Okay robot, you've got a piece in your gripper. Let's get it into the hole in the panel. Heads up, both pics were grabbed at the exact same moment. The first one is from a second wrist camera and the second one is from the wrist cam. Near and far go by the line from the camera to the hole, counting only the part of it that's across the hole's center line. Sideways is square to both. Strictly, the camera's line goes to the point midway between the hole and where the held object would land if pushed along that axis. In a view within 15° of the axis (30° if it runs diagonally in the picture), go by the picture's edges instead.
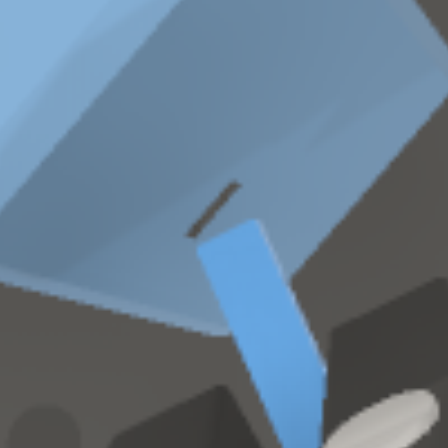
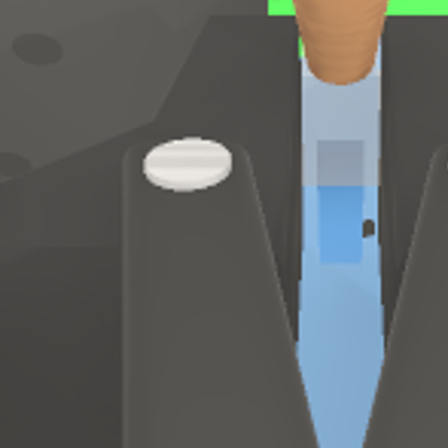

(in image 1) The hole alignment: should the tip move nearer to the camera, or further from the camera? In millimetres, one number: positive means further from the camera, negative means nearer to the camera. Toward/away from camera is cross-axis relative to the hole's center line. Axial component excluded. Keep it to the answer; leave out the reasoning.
4.4
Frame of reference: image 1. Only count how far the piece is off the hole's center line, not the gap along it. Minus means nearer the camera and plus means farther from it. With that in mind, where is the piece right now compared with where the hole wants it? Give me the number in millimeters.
-4.4 mm
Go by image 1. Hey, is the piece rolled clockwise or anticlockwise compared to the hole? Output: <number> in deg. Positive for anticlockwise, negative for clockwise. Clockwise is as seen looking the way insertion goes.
0
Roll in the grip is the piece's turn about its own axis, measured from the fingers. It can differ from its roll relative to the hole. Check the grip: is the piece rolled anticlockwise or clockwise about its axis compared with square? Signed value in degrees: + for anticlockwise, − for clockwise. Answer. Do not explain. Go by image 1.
0
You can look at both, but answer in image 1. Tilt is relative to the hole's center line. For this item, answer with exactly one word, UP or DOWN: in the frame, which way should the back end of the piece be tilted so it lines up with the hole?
UP
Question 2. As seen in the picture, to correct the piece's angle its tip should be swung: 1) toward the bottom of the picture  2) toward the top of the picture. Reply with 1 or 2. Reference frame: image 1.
1
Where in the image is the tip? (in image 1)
(227, 233)
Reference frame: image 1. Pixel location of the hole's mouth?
(213, 209)
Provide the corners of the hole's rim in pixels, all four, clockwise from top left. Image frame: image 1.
(232, 179), (241, 184), (194, 239), (184, 235)
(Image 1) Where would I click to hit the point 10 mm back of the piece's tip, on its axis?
(301, 400)
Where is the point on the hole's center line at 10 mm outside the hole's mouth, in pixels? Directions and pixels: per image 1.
(339, 324)
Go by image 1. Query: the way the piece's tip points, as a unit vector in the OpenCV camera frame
[-0.41, -0.89, 0.22]
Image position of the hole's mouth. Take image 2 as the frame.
(353, 231)
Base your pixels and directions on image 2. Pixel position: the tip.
(340, 258)
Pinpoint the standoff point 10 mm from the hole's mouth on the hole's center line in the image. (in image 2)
(307, 175)
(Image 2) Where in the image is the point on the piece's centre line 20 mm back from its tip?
(340, 116)
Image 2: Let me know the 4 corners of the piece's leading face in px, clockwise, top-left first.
(319, 251), (361, 251), (361, 264), (319, 264)
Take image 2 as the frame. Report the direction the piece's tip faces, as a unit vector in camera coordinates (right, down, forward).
[0.00, 0.60, 0.80]
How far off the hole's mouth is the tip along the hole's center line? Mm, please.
3.0 mm
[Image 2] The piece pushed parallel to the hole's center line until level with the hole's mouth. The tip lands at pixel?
(354, 273)
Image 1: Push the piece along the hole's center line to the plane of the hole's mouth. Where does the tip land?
(189, 198)
